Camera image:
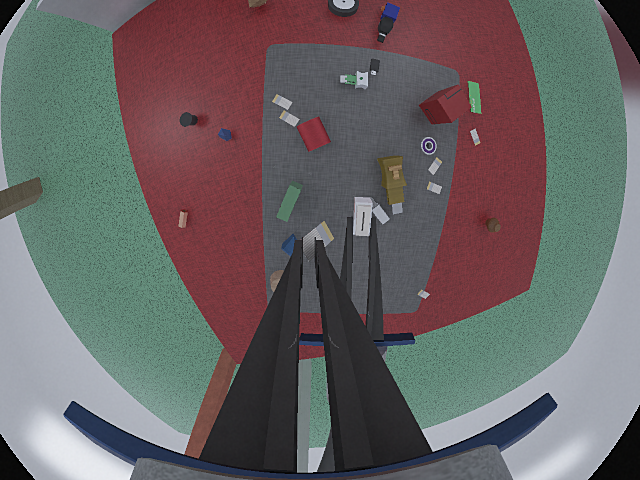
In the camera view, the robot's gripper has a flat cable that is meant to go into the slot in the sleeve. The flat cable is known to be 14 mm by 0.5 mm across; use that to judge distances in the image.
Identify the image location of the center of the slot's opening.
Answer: (363, 221)
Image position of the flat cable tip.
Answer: (329, 229)
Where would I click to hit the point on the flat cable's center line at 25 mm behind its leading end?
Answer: (306, 249)
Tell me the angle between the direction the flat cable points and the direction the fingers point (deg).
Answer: 41.8 degrees
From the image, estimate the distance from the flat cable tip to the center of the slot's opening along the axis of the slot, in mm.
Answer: 19 mm
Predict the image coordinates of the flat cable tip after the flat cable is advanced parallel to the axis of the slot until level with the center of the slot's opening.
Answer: (330, 220)
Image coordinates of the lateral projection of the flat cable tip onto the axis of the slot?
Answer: (365, 231)
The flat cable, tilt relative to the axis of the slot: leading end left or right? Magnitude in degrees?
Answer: Right, 29.2 degrees
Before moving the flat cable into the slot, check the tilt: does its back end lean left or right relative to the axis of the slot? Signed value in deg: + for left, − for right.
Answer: 29.2
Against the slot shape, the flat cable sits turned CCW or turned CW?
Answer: CCW
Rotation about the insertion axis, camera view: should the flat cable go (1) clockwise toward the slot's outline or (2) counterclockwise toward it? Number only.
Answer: 1
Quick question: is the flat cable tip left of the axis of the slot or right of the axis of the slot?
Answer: Left
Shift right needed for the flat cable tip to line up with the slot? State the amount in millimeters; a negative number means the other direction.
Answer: 24
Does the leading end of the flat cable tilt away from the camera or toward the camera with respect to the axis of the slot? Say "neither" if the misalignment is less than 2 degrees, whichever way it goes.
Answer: Toward
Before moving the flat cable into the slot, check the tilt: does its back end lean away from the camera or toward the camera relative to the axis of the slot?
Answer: Away
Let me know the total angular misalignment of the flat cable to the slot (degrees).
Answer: 31.3 degrees
